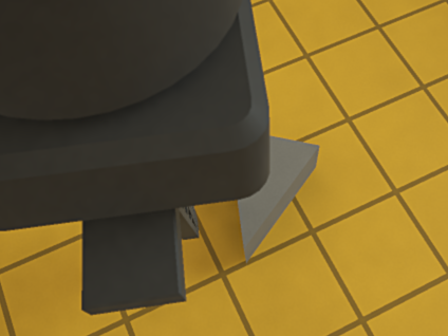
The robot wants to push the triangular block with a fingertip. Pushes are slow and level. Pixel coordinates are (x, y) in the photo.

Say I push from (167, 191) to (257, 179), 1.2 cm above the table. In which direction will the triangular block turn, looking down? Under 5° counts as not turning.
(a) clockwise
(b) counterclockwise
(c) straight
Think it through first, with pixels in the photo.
In the photo, it goes mostly right.
The center of mass is at (264, 181).
The push's line passes through the center of mass.
Pushing right, through the center of mass, slides it with almost no turn.
Answer: c
